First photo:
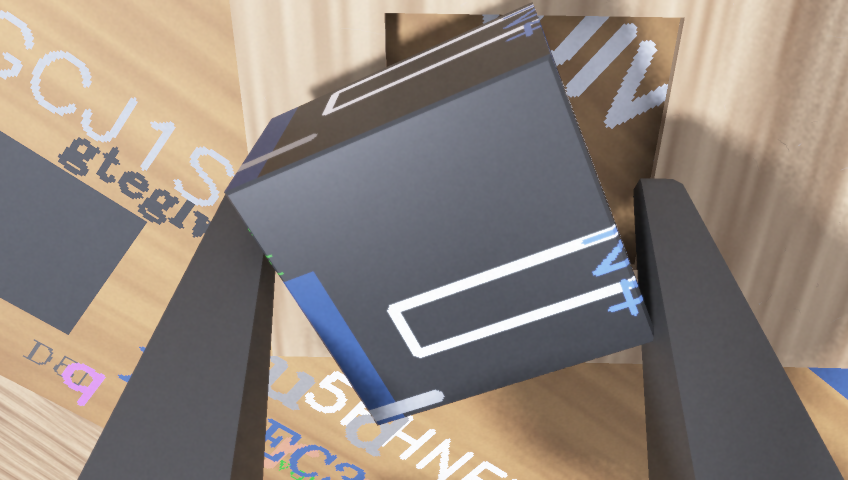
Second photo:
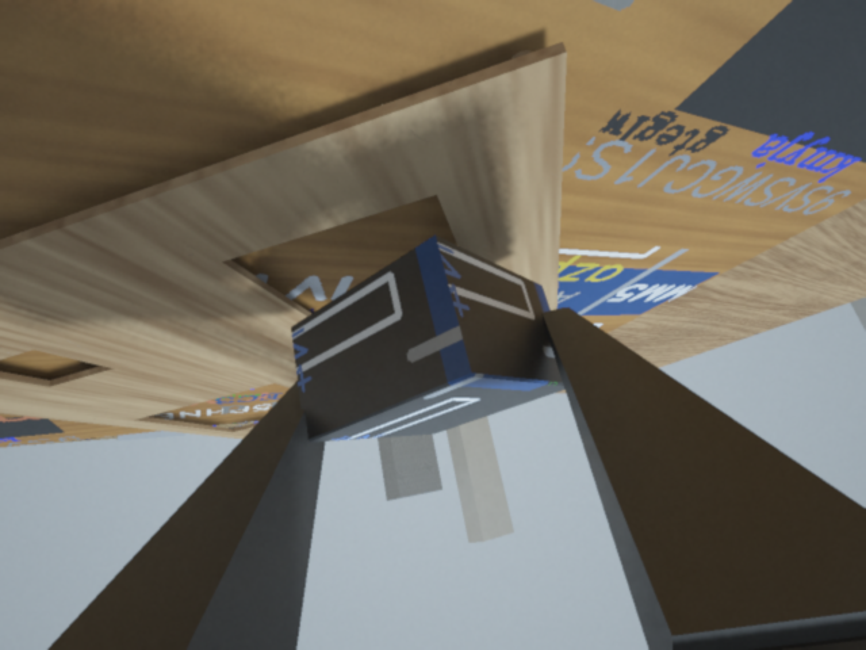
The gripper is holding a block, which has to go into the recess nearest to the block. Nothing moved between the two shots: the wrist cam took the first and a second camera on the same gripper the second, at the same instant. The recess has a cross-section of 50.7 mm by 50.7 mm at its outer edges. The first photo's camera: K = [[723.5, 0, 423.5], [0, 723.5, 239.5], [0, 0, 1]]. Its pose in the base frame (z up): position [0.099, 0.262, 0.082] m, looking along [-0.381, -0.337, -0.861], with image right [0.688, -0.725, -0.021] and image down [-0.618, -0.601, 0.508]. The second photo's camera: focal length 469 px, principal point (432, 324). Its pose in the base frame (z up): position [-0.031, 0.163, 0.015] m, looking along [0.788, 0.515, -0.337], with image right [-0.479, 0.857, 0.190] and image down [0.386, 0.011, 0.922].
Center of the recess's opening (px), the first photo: (522, 153)
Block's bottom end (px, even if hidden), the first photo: (453, 182)
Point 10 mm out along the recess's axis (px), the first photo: (527, 176)
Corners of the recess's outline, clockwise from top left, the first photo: (384, 12), (684, 17), (636, 270), (388, 265)
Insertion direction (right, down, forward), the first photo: [0.02, -0.51, 0.86]
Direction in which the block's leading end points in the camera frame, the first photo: [0.05, -0.51, 0.86]
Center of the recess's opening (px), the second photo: (367, 275)
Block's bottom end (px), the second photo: (421, 303)
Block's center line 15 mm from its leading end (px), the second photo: (435, 359)
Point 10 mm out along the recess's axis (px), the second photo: (372, 309)
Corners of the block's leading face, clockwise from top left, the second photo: (293, 325), (434, 235), (539, 284), (414, 345)
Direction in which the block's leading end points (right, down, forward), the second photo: [-0.22, -0.91, 0.34]
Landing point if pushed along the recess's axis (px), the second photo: (413, 261)
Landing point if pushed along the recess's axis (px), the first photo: (452, 153)
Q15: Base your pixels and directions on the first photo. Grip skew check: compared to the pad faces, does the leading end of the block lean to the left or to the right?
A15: Right
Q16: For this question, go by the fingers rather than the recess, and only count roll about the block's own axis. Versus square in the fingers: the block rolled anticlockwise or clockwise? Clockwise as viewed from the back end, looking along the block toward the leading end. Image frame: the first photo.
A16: Anticlockwise
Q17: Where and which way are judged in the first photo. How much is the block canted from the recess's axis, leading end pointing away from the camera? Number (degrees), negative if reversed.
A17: 0.4
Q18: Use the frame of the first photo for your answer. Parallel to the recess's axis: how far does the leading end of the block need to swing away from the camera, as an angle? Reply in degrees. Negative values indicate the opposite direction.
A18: -0.4
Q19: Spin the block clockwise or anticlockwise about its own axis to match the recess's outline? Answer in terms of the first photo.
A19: Clockwise
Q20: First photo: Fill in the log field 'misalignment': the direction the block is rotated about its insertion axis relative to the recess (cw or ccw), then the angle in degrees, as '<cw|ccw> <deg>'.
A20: ccw 25.4
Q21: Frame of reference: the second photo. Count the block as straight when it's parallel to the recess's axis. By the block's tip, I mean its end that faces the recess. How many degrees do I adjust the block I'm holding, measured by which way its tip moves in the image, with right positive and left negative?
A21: 1.8°
